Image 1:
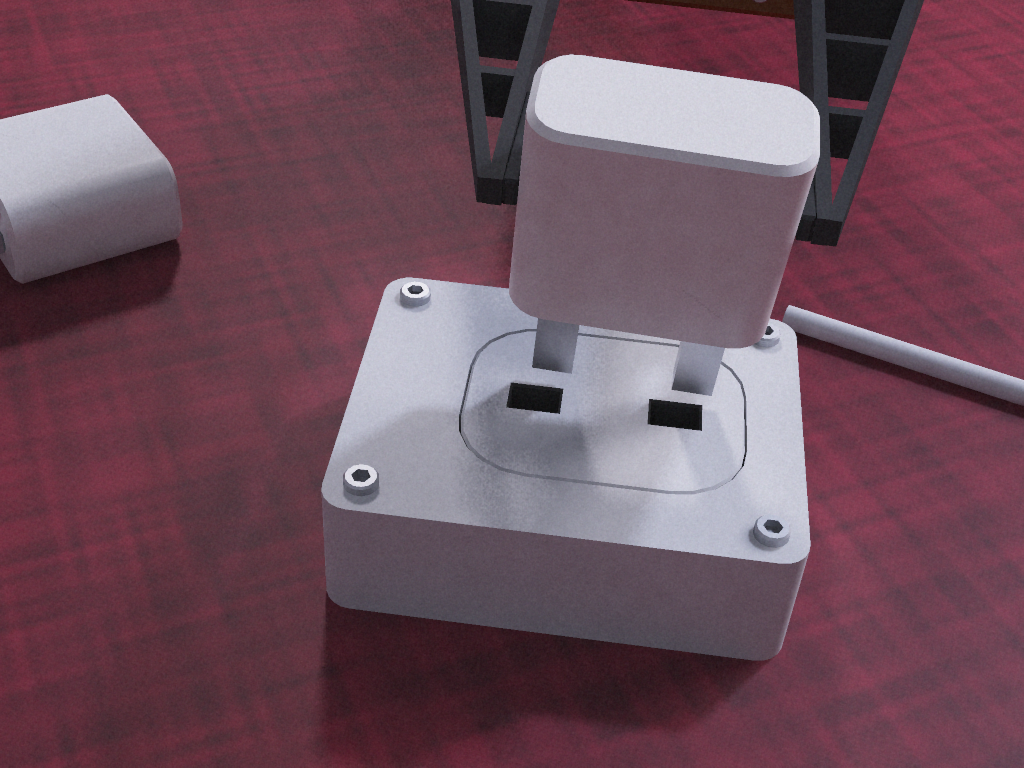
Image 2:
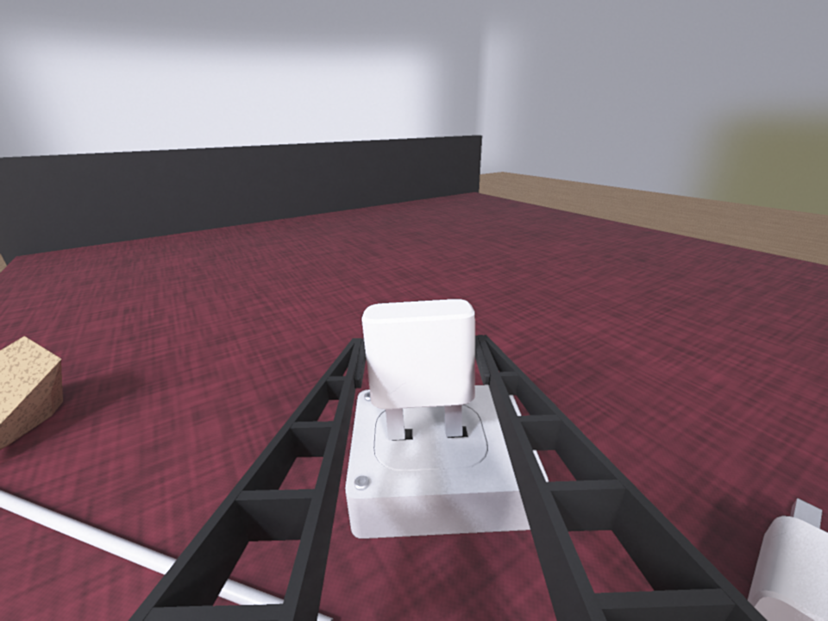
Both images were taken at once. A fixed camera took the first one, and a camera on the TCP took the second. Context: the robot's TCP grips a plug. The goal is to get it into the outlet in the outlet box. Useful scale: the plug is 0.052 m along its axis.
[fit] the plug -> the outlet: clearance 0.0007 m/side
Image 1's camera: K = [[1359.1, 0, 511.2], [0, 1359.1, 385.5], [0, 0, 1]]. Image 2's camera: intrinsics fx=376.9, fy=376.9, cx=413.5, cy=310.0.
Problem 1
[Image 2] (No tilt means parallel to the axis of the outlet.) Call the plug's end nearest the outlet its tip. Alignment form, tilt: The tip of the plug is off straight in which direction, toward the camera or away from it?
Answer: The tip is off straight by 8° toward the camera.
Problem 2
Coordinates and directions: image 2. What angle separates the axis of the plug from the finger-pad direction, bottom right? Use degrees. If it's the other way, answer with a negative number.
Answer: 2
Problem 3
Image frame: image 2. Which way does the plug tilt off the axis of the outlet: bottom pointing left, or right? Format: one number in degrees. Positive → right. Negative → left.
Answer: 3
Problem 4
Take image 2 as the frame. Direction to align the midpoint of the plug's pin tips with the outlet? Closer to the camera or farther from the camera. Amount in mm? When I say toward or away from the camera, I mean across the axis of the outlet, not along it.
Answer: 4.5 mm farther
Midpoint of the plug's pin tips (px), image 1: (622, 374)
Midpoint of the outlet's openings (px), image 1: (604, 406)
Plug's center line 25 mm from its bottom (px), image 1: (645, 259)
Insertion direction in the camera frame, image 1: [-0.05, 0.76, 0.65]
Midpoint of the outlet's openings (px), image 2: (429, 433)
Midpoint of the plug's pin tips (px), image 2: (425, 435)
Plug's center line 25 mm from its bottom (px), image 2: (421, 378)
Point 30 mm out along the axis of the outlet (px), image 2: (429, 372)
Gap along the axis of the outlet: 3.2 mm
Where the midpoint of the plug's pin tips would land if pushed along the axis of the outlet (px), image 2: (425, 441)
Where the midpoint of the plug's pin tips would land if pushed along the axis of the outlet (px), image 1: (620, 390)
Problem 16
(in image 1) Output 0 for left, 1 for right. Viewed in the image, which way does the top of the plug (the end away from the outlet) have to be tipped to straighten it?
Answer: 0
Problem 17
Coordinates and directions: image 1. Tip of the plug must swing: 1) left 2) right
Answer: 2
